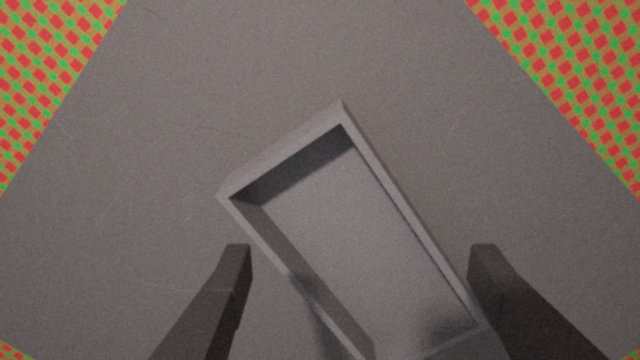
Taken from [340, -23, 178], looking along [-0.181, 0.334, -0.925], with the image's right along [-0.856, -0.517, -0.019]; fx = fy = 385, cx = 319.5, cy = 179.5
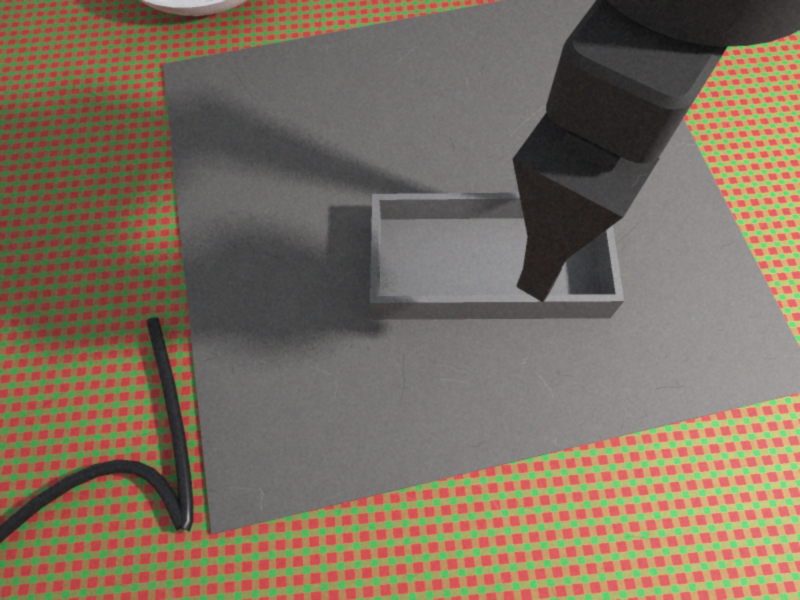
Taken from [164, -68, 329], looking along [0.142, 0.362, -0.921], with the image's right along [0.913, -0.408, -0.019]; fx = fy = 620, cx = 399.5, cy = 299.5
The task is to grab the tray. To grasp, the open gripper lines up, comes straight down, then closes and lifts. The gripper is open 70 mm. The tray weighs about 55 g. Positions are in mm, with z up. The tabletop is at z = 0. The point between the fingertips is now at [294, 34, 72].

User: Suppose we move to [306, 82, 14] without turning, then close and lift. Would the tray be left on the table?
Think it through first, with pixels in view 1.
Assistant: Open fingertips: [206, 252] and [345, 252]
Their height above the table: 14 mm
Way in: clear.
The fingers overlap it by 11 mm from their tips.
Width at the pads: 12 mm
Once gripped, the pads press on it head-on.
Weight: about 55 g
Center of mass: [359, 247], 38 mm horizontally from the middle of where it's gripped
The pads can hold that.
Answer: No

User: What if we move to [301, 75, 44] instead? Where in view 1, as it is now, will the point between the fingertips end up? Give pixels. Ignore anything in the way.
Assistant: [285, 285]

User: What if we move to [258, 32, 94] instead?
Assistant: [471, 357]

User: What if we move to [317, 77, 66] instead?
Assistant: [239, 309]

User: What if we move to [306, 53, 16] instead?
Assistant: [305, 210]

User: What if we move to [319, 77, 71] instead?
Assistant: [231, 316]

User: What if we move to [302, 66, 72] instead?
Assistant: [288, 318]

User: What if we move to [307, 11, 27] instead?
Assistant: [354, 143]
